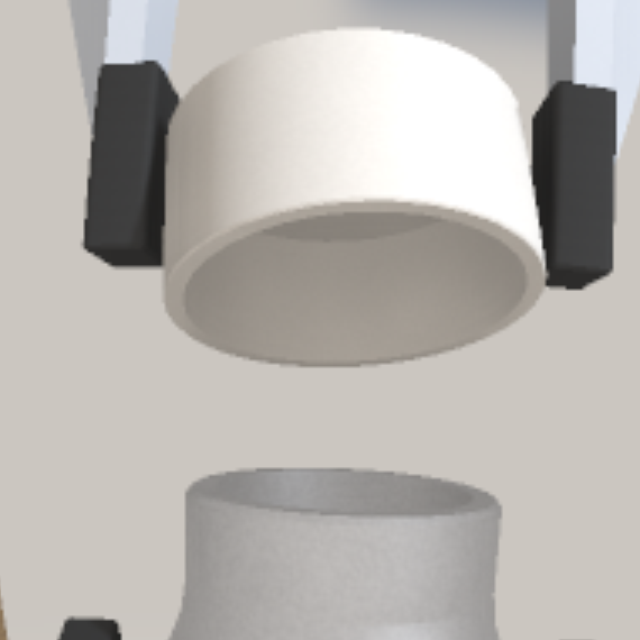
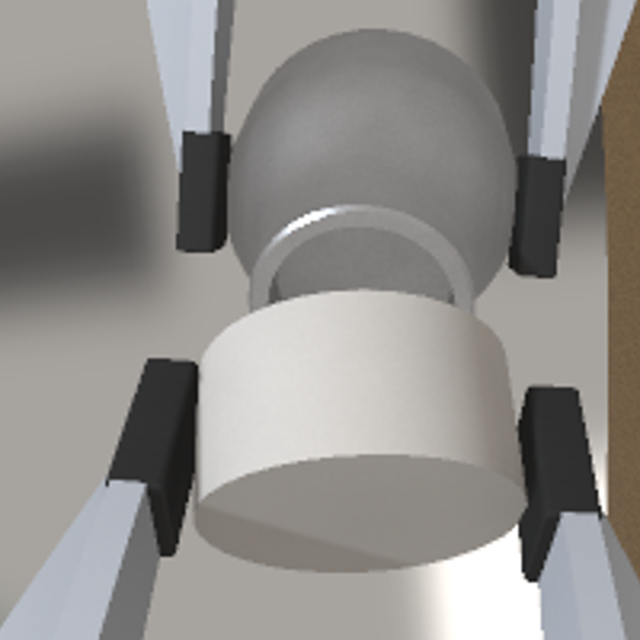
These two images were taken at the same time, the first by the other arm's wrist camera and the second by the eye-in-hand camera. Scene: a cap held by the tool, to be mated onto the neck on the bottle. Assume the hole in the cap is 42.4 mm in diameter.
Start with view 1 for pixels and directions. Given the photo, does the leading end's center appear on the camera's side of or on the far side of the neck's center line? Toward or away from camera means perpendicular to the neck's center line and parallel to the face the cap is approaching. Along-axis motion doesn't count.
Camera's side

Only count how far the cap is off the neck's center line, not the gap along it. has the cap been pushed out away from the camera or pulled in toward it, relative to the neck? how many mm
pulled in toward the camera, 3.4 mm
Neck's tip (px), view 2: [361, 310]
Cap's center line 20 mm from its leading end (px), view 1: [346, 166]
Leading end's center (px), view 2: [353, 378]
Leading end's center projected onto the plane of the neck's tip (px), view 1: [345, 492]
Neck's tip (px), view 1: [344, 488]
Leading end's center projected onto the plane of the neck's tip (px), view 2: [361, 294]
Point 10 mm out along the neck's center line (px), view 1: [348, 411]
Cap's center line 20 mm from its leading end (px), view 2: [359, 499]

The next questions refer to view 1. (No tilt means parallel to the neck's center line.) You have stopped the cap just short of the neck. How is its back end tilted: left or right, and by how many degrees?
Left, 6°

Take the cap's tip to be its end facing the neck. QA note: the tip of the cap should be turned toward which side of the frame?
Left

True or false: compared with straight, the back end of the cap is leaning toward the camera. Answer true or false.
false

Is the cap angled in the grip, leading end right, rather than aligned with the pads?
Yes
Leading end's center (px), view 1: [356, 299]
